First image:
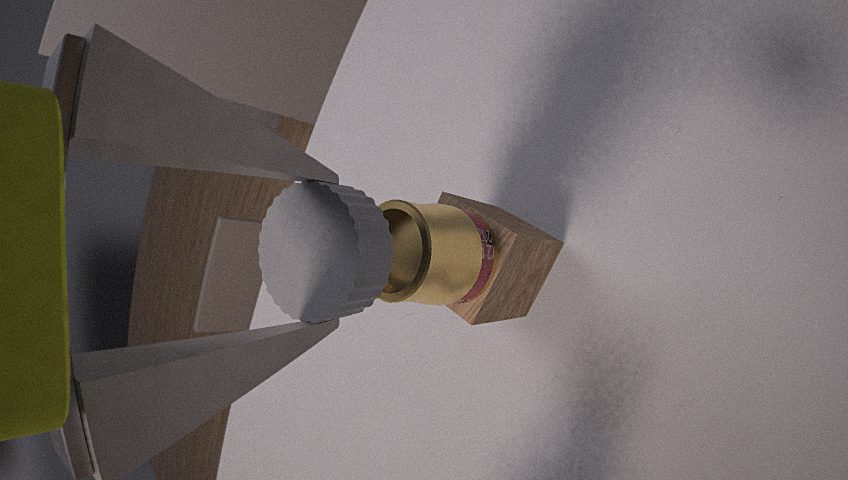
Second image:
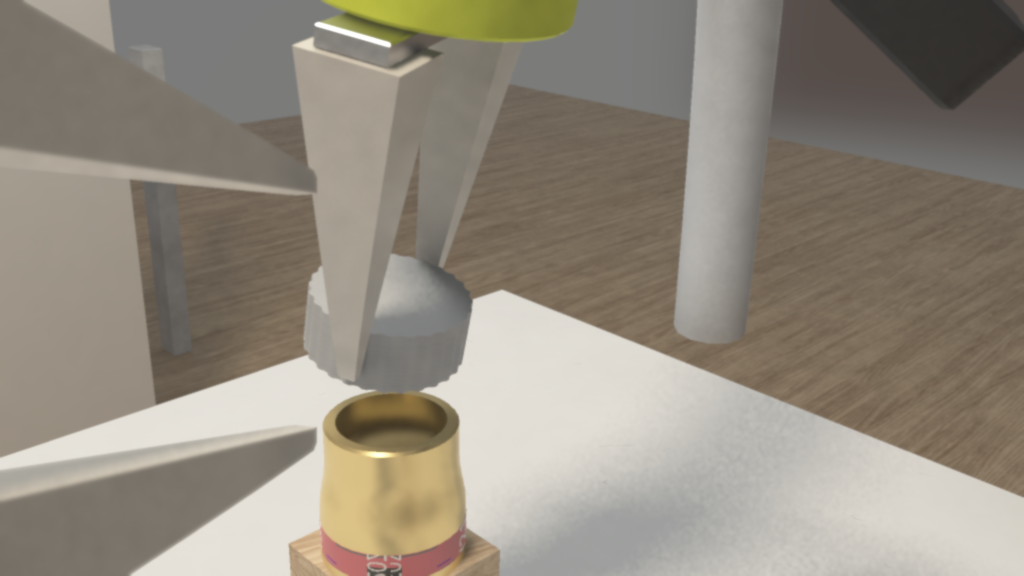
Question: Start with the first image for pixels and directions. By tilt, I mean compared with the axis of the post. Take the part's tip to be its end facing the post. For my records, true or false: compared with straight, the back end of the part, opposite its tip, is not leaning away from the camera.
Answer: True

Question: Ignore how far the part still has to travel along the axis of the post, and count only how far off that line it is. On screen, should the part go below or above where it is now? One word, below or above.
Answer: above

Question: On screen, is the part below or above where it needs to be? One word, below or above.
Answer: below

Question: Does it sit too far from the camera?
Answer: Yes.

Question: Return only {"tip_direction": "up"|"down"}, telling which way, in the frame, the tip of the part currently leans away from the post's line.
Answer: {"tip_direction": "up"}
